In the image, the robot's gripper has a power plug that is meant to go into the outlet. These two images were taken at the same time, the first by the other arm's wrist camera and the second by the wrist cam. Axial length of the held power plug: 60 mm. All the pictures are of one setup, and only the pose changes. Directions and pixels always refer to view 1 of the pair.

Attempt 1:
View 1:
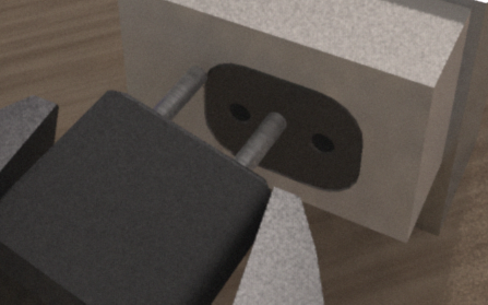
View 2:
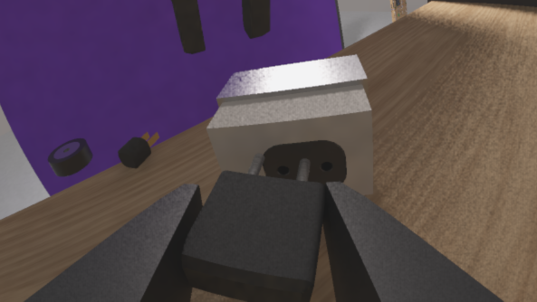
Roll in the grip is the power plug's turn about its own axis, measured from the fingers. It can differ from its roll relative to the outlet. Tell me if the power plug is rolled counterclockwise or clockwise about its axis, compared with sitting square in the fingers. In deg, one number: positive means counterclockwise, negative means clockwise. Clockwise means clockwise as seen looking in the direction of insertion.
0.3
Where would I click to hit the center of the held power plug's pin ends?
[238, 95]
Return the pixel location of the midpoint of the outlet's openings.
[279, 128]
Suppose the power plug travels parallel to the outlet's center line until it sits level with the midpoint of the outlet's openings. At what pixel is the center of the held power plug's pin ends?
[245, 85]

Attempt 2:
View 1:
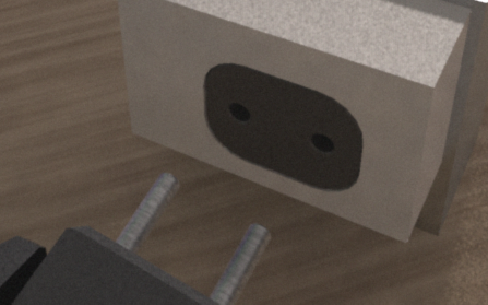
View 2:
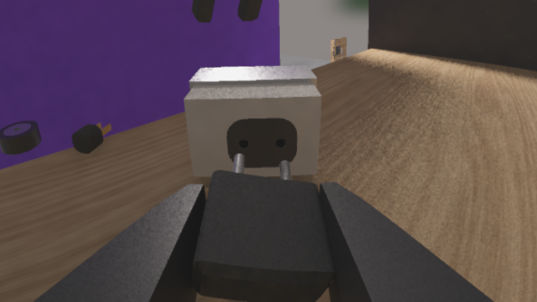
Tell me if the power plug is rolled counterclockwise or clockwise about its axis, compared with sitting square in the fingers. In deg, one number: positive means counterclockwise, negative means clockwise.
-12.1
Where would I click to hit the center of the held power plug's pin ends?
[215, 203]
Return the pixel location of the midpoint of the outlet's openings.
[279, 128]
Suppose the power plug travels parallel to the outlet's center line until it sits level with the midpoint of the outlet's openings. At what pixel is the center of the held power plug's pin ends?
[279, 105]

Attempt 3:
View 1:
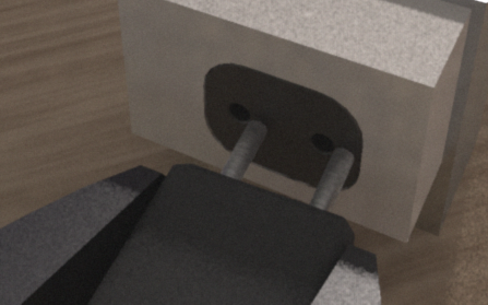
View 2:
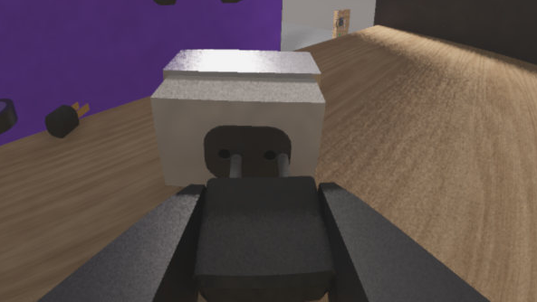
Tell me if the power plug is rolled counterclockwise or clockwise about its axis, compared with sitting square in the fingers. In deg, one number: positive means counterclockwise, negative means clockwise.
-1.4
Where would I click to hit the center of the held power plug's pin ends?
[300, 139]
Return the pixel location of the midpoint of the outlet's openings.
[279, 128]
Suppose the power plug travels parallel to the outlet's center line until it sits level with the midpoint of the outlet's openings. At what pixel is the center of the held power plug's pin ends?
[302, 137]

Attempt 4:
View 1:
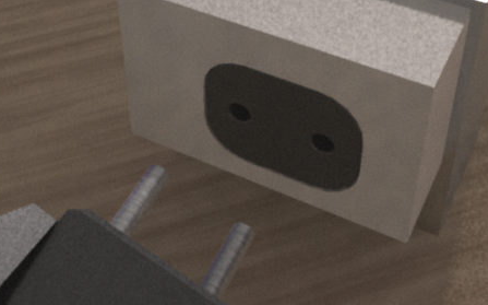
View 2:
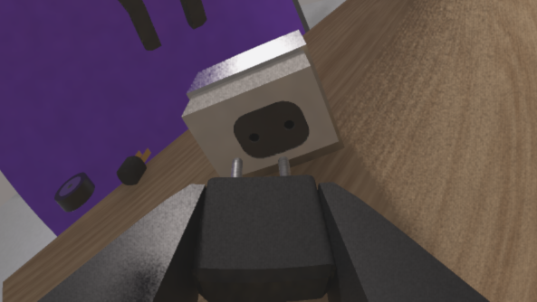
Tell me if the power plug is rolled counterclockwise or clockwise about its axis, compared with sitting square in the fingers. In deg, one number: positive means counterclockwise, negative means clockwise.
0.0
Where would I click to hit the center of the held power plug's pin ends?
[202, 200]
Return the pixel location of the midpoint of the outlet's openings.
[279, 128]
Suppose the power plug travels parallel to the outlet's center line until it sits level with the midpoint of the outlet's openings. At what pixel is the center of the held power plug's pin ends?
[263, 107]

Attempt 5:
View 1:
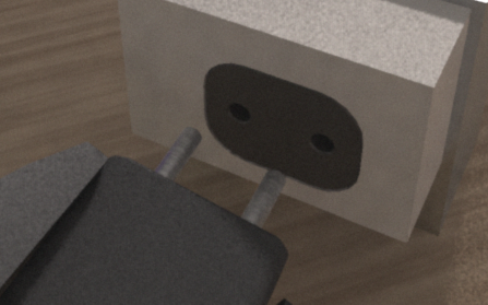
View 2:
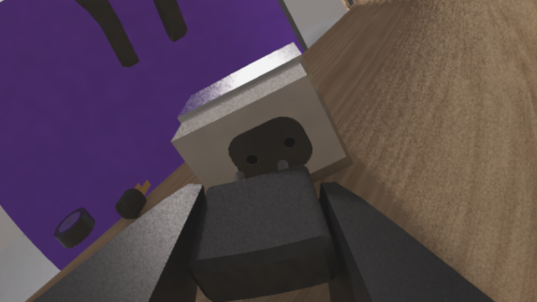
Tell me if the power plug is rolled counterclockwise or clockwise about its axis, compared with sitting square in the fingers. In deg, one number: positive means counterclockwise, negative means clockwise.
14.9
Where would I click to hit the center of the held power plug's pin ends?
[234, 154]
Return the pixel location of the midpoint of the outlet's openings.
[279, 128]
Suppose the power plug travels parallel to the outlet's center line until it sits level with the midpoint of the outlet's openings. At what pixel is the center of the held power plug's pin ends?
[257, 120]
